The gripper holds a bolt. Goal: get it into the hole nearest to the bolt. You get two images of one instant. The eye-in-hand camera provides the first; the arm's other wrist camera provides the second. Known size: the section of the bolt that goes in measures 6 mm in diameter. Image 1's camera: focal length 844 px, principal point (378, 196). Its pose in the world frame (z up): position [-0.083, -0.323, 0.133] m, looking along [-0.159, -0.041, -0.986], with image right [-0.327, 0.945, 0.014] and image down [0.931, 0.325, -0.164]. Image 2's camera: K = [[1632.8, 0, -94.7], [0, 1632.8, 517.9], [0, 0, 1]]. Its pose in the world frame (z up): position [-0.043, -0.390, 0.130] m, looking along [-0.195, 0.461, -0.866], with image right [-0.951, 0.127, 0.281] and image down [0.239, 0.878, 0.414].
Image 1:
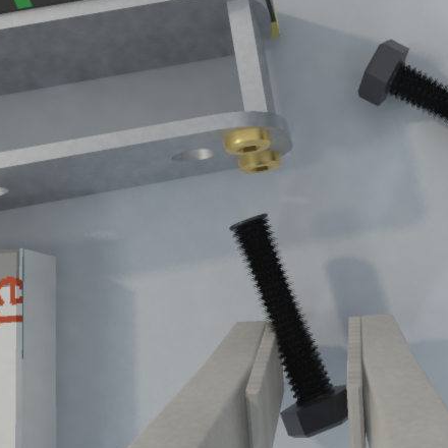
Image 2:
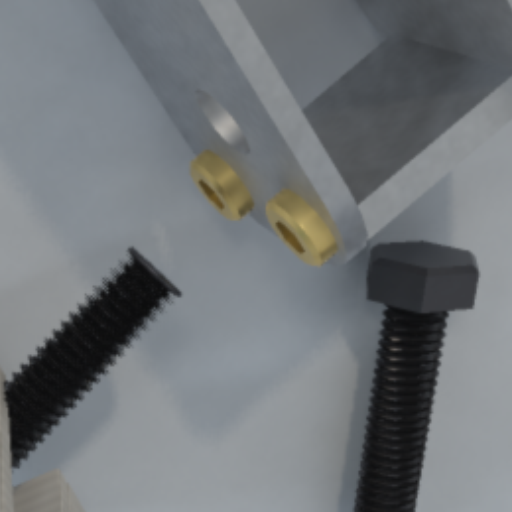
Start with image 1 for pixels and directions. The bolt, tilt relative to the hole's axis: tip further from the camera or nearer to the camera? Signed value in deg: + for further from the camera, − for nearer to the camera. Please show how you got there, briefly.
If it were straight, the bolt would be seen about 81° from end-on
It's seen about 85° from end-on
Its rear end leans 85 - 81 = 4° further from the camera, so its tip points nearer to the camera
=> -4
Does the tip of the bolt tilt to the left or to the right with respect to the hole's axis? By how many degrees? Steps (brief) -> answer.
Tip at (248, 220)
30 mm back along its center line: (323, 419)
If it were straight, that would be at (283, 434)
The difference has a component of 43.5 px to the right
At about 7.3 px/mm, that's 43.5 / 7.3 = 6.0 mm
Its rear end leans asin(6.0 / 30) = 12° that way, so its tip points to the left
=> left, 12°
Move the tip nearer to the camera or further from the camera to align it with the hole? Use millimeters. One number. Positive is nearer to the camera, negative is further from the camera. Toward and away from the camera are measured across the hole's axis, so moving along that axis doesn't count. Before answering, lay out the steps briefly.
Image 1: tip at (248, 220), hole at (194, 155)
Image 2: tip at (157, 269), hole at (222, 122)
Let g be the gap along the axis, d the offset away from image 1's camera, and s the offset to the right in image 1
s ≈ 6.0 mm
In image 1 it looks 10.1 mm out along the axis: 0.97 g + 0.24 d - 0.01 s = 10.1
In image 2 it looks 5.6 mm across the axis (down is positive): -0.57 d + 0.82 s = 5.6
Solving: g = 10.8 mm, d = -1.2 mm
=> -1.2
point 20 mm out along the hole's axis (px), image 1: (215, 292)
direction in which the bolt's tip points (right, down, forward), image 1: [-0.36, -0.93, 0.05]
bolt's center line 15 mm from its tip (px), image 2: (29, 405)
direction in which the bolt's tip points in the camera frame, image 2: [0.66, -0.71, -0.23]
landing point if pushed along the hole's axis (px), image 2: (261, 181)
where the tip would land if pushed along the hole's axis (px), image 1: (236, 147)
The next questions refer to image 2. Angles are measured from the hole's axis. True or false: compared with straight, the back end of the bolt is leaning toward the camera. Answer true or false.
false
